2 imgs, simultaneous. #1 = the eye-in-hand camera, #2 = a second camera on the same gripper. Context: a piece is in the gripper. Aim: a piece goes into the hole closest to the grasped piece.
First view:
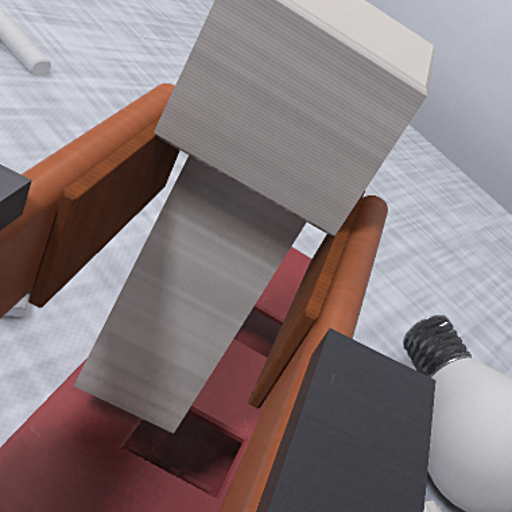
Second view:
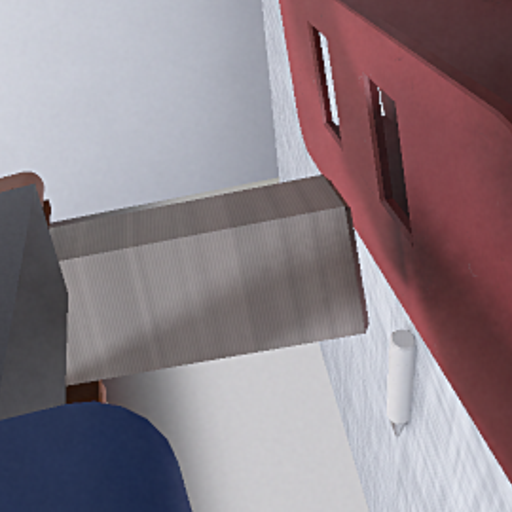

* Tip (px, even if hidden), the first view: [141, 385]
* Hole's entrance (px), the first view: [188, 441]
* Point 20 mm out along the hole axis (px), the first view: [220, 392]
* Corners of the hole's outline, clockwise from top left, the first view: [162, 392], [245, 438], [217, 495], [123, 445]
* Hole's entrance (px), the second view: [387, 156]
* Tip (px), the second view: [349, 249]
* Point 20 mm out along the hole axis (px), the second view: [276, 178]
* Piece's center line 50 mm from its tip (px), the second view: [90, 298]
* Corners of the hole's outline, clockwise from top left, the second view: [363, 76], [394, 105], [411, 242], [380, 200]
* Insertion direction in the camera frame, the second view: [0.97, -0.20, -0.12]
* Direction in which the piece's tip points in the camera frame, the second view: [0.97, -0.20, -0.12]
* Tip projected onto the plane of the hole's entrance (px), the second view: [397, 240]
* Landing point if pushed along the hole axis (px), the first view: [128, 408]
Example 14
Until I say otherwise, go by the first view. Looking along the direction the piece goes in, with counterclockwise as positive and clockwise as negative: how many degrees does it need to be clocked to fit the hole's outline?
-3.5°
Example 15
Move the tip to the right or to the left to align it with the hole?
Right
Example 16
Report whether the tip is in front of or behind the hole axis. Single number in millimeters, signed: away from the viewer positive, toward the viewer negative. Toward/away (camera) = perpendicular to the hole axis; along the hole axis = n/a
1.1
